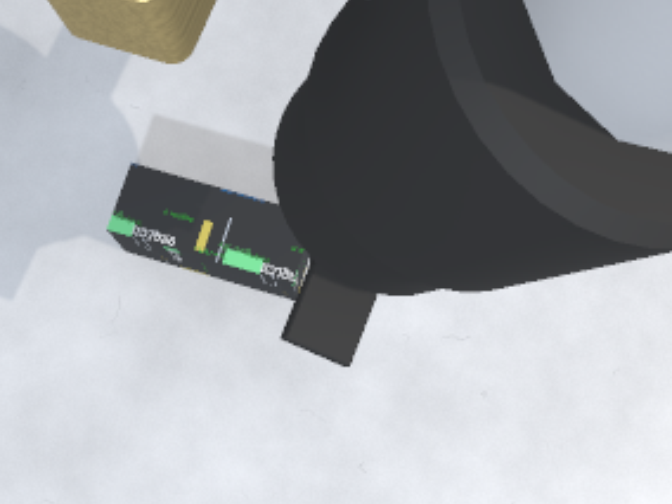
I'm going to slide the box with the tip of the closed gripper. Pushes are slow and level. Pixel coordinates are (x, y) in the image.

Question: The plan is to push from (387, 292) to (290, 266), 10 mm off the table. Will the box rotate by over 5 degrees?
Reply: No.
